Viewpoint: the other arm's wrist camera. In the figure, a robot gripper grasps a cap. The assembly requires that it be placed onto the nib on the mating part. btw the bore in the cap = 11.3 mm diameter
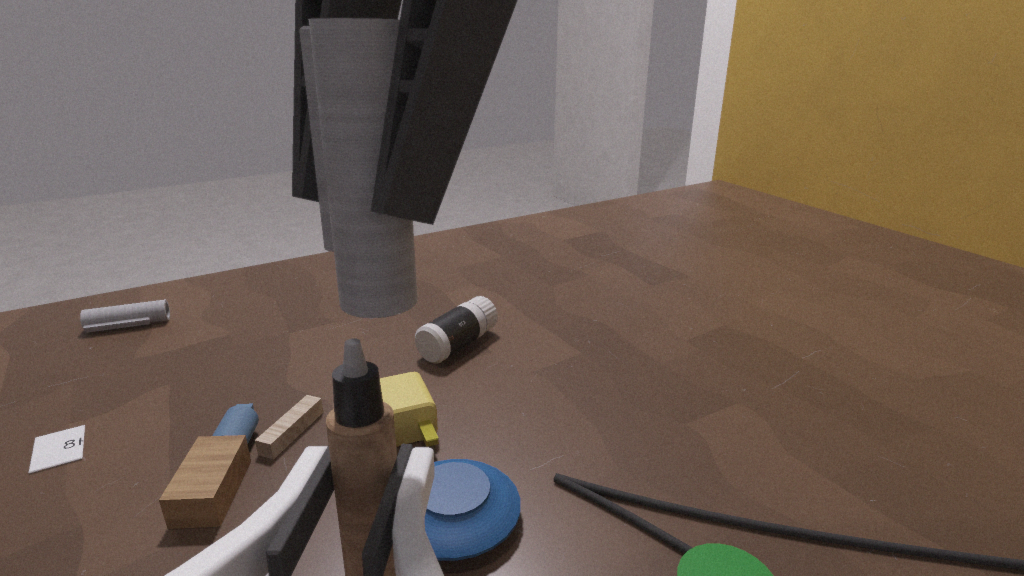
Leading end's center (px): (379, 303)
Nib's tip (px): (352, 341)
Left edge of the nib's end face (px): (344, 342)
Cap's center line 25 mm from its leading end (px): (368, 179)
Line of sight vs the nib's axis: 64°
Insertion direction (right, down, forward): [0.00, 0.93, 0.37]
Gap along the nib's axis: 4.9 mm
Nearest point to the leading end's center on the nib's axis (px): (350, 318)
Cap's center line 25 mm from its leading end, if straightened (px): (368, 179)
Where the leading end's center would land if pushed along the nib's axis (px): (381, 325)
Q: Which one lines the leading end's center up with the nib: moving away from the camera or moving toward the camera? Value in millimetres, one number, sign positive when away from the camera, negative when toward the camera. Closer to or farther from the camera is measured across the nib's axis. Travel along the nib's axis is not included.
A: -6.3
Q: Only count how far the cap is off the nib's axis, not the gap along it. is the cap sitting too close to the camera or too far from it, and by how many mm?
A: too far from the camera, 6.3 mm
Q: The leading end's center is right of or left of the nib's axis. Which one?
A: Right
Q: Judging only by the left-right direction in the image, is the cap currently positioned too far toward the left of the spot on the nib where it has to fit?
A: No
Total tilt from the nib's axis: 0°
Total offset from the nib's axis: 8.6 mm
